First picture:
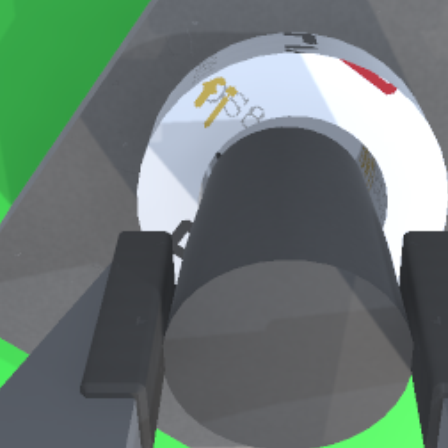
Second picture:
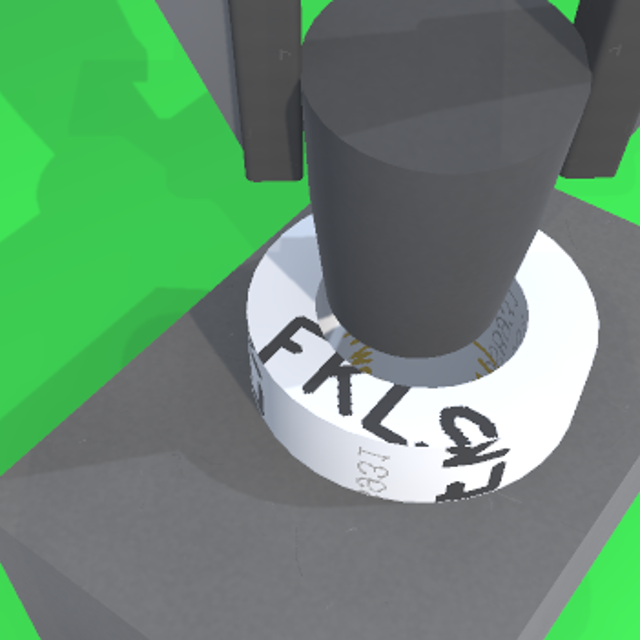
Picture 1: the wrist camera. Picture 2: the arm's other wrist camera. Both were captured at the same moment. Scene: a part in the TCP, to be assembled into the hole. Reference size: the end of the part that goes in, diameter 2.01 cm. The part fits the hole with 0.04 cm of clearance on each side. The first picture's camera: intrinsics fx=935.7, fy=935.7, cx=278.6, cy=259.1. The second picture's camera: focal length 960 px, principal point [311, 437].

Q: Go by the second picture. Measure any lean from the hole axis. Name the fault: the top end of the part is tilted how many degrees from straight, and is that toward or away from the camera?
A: 9 degrees toward the camera

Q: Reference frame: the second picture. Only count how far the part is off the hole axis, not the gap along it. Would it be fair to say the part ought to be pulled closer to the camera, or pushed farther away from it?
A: pulled

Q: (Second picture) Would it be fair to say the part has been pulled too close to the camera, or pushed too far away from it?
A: pushed

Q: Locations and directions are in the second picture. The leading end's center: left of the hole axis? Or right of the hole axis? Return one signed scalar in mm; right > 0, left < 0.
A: -1.1

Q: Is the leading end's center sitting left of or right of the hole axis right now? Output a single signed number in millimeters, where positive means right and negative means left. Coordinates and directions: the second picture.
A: -1.1
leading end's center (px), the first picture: [286, 198]
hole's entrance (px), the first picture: [293, 207]
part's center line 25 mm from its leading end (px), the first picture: [287, 349]
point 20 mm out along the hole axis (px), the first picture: [299, 292]
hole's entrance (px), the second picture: [421, 305]
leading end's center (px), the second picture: [413, 283]
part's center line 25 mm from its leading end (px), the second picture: [442, 81]
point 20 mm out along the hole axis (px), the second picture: [446, 132]
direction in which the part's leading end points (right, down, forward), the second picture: [0.01, 0.46, 0.89]
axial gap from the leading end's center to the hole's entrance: 1.4 mm
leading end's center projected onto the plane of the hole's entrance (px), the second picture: [412, 293]
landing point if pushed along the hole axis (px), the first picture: [285, 193]
